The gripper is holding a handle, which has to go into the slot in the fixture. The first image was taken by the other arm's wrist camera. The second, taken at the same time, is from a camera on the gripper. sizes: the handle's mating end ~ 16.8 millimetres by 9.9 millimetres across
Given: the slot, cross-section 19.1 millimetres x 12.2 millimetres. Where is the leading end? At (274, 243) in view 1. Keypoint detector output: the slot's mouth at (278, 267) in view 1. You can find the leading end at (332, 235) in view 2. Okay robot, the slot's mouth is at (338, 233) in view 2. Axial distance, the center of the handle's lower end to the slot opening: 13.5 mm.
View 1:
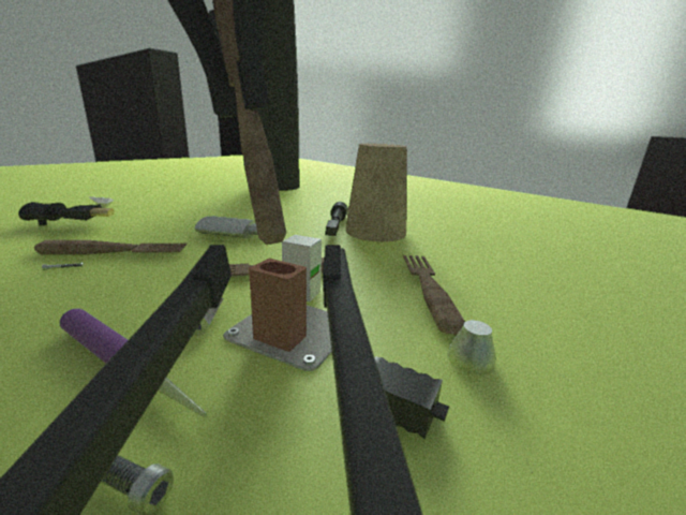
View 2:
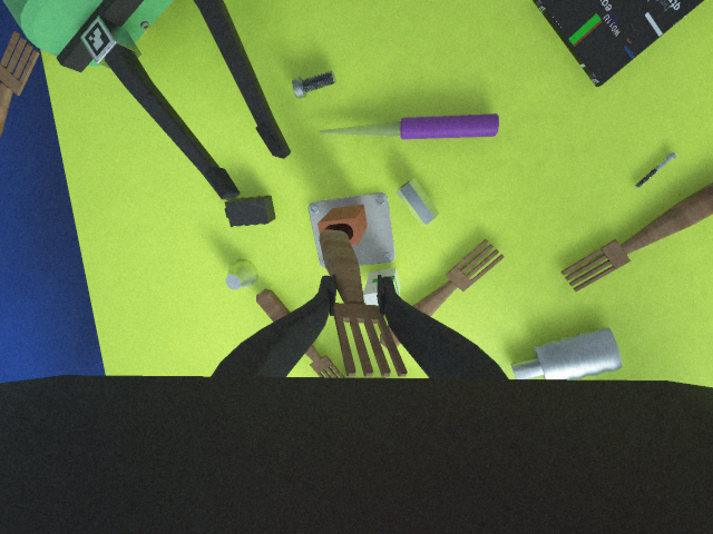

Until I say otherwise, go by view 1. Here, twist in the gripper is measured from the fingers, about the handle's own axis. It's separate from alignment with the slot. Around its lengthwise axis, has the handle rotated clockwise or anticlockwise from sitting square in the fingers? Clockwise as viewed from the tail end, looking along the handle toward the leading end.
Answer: Clockwise

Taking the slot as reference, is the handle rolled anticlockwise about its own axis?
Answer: No

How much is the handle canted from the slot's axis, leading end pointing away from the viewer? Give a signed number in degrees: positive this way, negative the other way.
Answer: -17

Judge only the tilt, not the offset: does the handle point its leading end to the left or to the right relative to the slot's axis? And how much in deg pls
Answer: 10° right

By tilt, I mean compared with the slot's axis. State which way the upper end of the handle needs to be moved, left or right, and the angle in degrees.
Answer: Right, 10 degrees

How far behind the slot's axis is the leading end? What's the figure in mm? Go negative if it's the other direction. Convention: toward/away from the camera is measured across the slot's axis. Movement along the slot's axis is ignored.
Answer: -2.1

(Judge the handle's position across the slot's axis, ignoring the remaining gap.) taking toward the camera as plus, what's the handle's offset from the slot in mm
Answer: +2.1 mm
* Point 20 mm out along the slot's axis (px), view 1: (277, 229)
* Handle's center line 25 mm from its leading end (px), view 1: (263, 191)
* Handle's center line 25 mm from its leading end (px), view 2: (338, 253)
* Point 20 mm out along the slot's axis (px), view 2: (331, 243)
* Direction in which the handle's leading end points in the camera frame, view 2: [-0.18, -0.44, 0.88]
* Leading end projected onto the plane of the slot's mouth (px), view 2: (337, 229)
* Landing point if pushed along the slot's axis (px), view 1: (275, 269)

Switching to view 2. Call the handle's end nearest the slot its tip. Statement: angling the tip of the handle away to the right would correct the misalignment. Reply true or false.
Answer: true

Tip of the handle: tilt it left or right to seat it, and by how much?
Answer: Right by 19°
